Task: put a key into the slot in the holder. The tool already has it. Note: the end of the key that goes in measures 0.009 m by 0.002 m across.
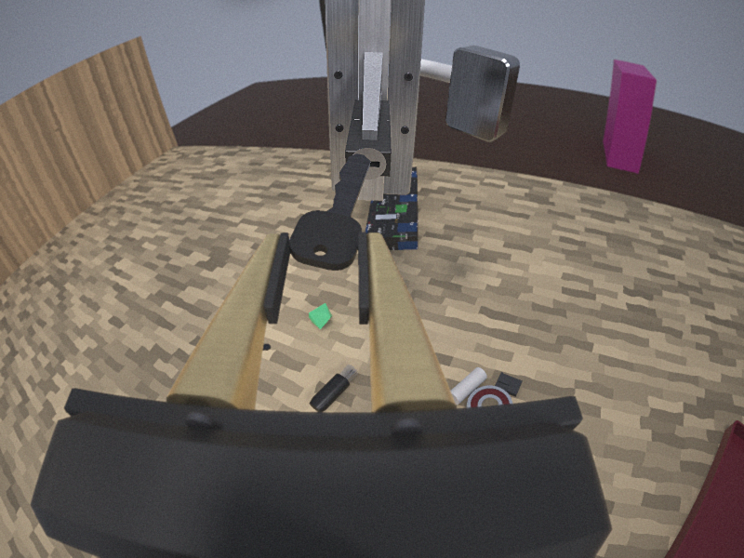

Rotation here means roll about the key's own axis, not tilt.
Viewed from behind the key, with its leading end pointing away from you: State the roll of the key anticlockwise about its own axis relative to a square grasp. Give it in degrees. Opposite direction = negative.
-5

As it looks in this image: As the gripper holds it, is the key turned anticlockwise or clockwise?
Clockwise

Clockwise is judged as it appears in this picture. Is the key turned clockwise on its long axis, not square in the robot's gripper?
Yes
